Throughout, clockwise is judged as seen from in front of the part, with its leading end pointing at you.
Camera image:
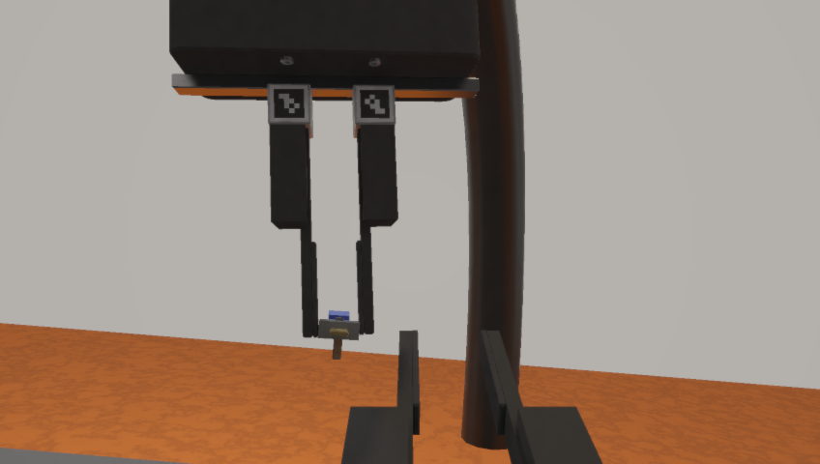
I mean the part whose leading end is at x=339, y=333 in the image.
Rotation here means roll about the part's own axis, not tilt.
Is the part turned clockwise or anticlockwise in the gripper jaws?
Clockwise

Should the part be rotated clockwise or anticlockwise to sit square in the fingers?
Anticlockwise
